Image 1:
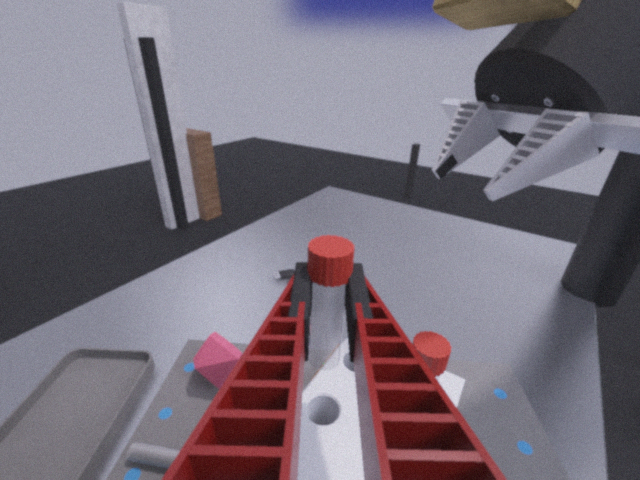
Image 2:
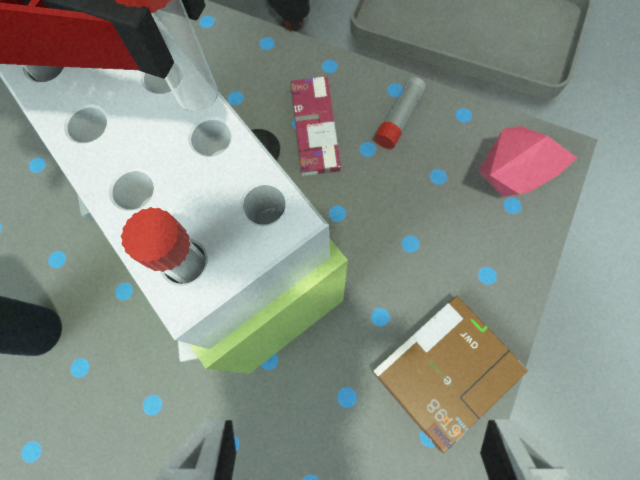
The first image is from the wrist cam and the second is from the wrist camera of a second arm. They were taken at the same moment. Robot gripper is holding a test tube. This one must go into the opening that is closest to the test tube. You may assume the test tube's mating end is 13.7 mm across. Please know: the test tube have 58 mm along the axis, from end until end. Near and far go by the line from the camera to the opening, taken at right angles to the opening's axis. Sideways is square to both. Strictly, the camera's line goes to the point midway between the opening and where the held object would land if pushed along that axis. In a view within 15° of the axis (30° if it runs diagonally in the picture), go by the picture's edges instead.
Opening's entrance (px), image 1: (323, 408)
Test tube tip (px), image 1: (324, 359)
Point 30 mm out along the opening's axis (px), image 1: (324, 364)
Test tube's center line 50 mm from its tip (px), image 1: (330, 265)
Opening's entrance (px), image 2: (210, 136)
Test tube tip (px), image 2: (198, 95)
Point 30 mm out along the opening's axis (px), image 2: (188, 91)
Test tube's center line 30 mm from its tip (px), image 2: (167, 32)
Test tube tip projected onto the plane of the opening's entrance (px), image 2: (218, 138)
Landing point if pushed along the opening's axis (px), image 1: (322, 402)
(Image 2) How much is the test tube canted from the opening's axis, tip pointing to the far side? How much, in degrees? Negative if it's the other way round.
1
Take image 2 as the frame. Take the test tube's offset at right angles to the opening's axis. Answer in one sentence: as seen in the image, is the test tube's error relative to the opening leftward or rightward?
Its error is rightward.
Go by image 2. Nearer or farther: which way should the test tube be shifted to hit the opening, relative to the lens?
Farther
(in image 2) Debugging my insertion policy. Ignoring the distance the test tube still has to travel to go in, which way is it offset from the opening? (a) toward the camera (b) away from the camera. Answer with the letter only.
a
